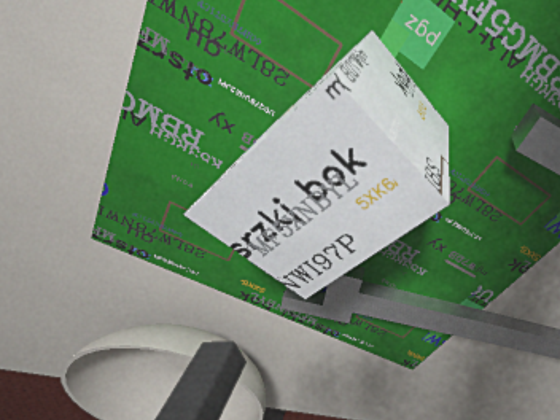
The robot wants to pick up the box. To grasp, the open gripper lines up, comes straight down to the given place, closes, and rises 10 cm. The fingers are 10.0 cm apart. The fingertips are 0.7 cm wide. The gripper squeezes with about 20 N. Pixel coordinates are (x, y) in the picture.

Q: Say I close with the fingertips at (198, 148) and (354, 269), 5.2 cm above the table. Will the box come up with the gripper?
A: Yes.
